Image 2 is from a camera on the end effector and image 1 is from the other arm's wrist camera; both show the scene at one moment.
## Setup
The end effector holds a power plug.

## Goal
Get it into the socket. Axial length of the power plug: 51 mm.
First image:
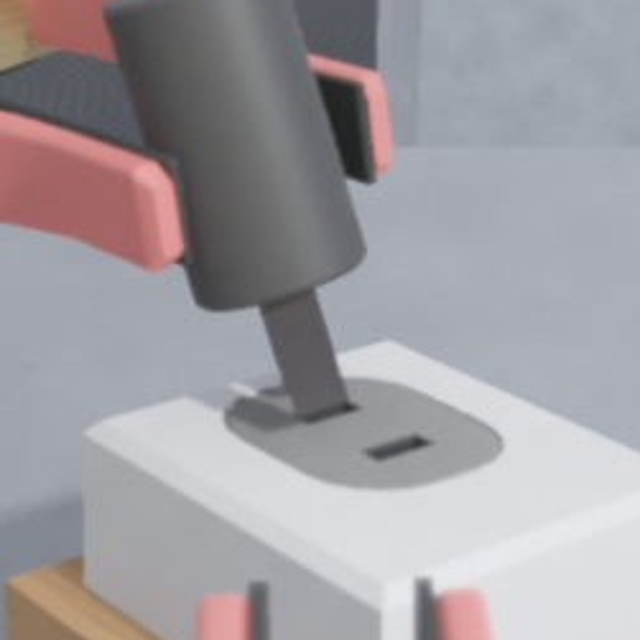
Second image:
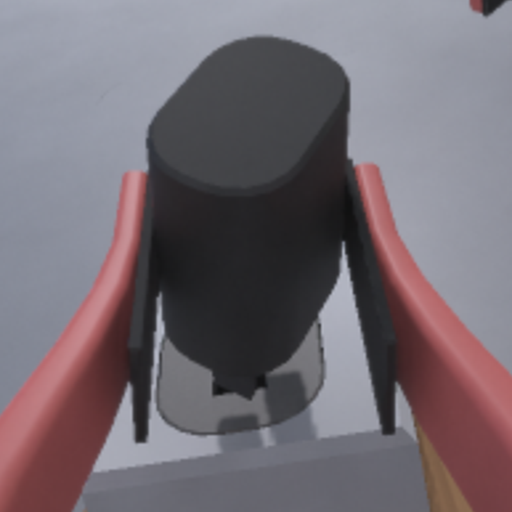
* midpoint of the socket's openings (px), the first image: [361, 429]
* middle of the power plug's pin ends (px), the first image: [317, 397]
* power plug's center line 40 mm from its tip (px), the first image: [214, 71]
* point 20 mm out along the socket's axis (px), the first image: [365, 266]
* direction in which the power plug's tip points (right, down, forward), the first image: [0.29, 0.94, 0.16]
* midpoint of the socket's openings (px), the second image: [239, 356]
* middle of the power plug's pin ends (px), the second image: [254, 356]
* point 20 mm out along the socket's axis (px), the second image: [214, 247]
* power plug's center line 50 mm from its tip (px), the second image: [250, 110]
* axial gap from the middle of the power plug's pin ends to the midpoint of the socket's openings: 3.2 mm
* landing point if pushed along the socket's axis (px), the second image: [258, 373]
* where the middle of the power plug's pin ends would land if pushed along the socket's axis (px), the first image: [316, 422]
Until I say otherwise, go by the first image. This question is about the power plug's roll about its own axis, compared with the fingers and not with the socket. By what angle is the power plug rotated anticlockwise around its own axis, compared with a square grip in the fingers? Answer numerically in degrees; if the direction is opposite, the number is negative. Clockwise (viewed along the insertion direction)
-31
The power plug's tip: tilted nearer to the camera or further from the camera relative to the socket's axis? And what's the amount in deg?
nearer, 7°
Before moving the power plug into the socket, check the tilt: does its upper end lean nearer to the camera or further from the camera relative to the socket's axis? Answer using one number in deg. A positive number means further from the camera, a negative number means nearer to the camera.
7
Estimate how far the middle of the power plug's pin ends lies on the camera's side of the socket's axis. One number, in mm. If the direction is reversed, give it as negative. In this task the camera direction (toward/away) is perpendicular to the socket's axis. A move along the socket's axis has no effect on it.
-1.7
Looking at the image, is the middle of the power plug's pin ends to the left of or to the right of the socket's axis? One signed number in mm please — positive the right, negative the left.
-5.2
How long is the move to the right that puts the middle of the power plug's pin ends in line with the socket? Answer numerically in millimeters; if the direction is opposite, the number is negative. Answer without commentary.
5.2
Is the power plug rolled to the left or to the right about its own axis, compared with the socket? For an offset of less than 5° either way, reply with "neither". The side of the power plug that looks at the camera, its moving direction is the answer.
left
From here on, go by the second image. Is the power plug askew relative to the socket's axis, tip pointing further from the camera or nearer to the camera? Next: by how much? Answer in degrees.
further, 18°
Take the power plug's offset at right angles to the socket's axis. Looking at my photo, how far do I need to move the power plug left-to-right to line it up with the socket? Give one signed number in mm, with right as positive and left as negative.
-2.2 mm
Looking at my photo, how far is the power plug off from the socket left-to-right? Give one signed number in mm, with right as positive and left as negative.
+2.2 mm
